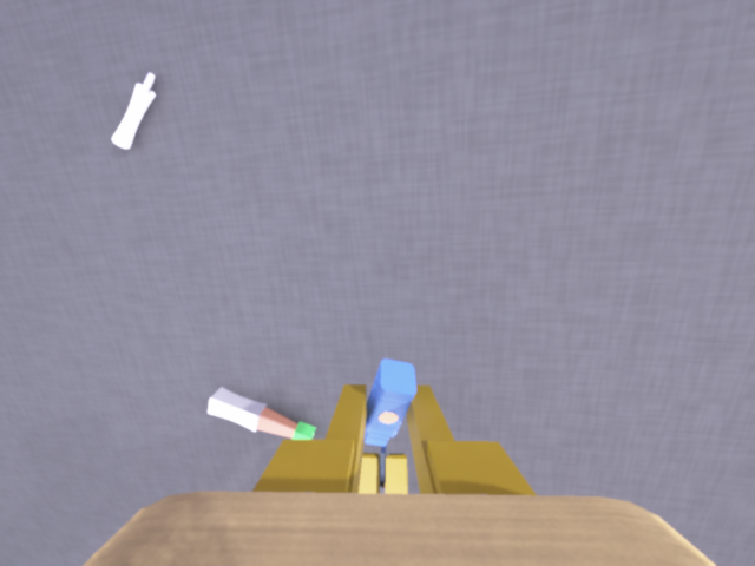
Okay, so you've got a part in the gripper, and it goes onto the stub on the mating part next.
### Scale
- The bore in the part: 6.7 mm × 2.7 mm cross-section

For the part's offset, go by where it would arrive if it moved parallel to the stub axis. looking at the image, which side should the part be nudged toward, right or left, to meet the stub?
right
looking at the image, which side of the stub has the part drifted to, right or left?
left
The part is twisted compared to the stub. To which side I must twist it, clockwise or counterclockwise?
Clockwise
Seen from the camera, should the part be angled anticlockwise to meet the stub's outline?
No
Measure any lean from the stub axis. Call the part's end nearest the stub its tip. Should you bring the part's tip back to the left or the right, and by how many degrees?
The right, 13°
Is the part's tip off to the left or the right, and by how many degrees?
The left, 13°
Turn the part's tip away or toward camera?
toward
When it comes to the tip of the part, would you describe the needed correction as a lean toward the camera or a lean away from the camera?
Toward
